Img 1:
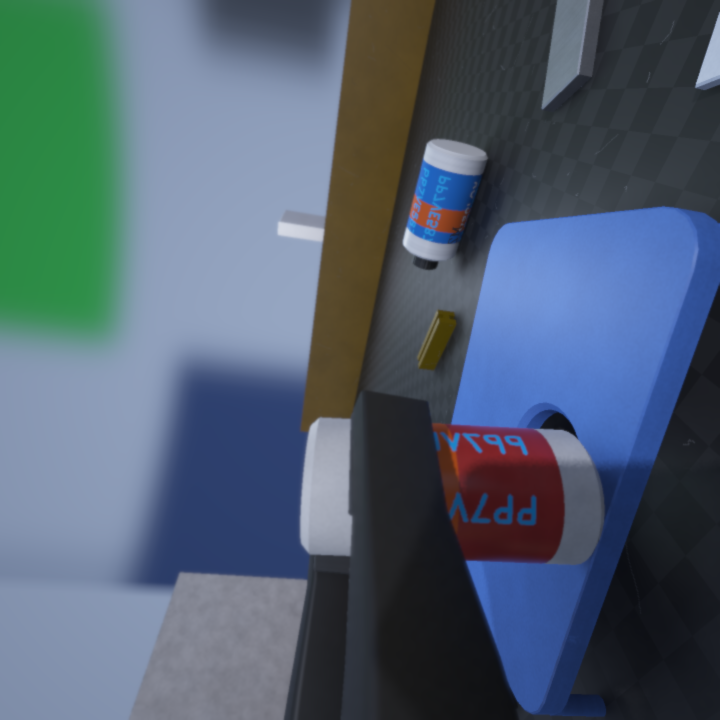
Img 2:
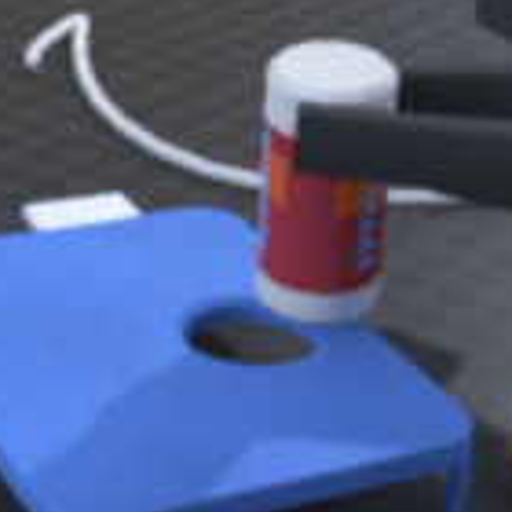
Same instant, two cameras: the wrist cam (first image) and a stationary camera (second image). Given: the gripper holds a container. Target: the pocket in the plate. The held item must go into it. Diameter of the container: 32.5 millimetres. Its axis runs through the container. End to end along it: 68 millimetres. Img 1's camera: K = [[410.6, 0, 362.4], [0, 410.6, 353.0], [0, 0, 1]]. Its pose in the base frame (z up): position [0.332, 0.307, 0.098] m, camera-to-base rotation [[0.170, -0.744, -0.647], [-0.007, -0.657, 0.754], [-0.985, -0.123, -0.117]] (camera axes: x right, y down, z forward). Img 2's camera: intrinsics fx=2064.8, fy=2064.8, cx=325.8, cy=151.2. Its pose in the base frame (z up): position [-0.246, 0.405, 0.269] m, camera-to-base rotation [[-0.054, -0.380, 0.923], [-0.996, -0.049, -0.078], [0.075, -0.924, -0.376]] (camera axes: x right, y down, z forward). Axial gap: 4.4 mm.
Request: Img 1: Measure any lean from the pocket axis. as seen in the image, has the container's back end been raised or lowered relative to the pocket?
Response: it's been lowered.
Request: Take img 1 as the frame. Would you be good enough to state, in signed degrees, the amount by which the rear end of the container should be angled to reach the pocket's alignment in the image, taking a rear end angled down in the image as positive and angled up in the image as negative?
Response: -2.5°
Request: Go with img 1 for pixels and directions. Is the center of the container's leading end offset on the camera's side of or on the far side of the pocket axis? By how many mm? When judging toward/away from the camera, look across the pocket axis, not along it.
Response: 20.3 mm to the camera's side
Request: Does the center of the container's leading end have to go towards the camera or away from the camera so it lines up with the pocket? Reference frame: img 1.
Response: away
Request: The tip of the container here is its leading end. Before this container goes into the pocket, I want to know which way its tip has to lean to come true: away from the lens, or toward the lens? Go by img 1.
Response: Away from the lens
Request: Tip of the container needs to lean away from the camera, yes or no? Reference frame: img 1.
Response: Yes
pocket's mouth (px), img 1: x=541, y=466
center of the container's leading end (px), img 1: x=569, y=494
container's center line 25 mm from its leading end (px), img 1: x=474, y=490
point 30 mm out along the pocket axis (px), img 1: x=448, y=457
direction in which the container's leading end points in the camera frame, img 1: [1.00, 0.06, 0.04]
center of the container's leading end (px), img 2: x=317, y=295
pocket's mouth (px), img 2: x=252, y=329
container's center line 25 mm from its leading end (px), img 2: x=322, y=213
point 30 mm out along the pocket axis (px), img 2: x=259, y=224
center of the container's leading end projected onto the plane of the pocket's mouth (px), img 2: x=315, y=310
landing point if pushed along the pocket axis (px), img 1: x=585, y=495
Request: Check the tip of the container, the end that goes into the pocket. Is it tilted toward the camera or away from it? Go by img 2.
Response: Away from it
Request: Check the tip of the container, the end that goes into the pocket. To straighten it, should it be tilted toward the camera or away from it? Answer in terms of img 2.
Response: Toward the camera
